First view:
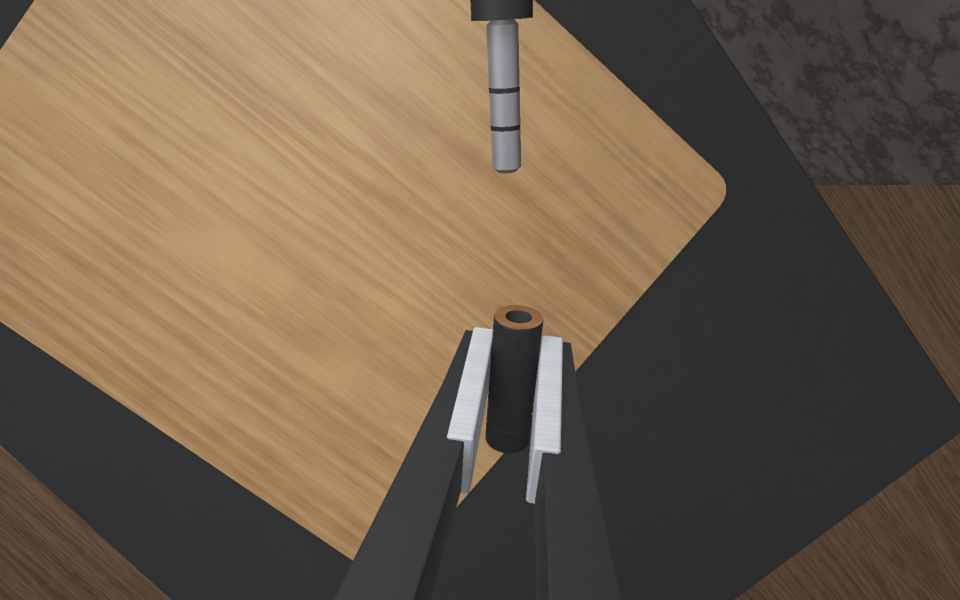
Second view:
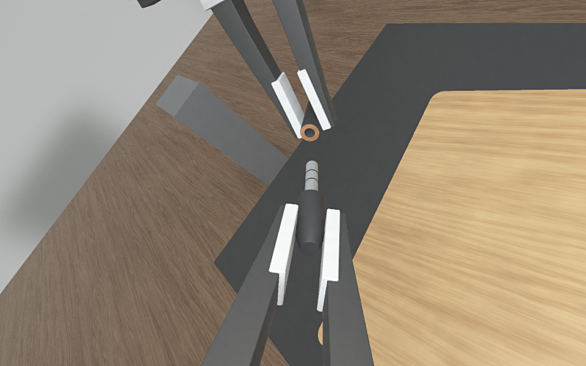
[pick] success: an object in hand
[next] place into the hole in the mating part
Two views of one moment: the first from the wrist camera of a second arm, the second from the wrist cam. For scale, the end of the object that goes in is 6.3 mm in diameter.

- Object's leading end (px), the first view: (506, 170)
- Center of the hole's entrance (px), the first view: (518, 316)
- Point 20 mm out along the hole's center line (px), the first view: (525, 240)
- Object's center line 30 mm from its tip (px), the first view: (502, 19)
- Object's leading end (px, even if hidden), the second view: (312, 164)
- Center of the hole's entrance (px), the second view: (309, 132)
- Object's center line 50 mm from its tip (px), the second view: (310, 228)
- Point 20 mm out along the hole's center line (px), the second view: (305, 150)
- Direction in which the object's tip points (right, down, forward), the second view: [0.06, -0.59, 0.81]
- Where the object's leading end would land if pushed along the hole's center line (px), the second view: (318, 131)
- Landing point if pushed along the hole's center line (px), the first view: (496, 311)
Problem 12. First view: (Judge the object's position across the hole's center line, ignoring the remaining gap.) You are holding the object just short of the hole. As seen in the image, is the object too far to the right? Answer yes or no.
No
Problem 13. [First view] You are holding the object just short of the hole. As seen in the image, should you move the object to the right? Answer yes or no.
Yes
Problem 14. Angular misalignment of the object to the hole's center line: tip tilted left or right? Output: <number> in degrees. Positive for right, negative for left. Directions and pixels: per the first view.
6
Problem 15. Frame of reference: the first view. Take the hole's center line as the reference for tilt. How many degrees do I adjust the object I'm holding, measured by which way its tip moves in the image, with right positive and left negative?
-6°
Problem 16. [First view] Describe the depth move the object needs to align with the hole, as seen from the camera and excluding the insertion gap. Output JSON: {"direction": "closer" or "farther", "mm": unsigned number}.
{"direction": "closer", "mm": 1.6}
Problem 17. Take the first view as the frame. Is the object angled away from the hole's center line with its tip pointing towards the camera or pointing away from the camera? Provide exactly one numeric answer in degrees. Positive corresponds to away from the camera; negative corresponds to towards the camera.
-1
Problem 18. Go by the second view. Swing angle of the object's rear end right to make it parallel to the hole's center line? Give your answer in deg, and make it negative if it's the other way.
-5
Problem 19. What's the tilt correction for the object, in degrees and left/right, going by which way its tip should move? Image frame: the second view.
5° right
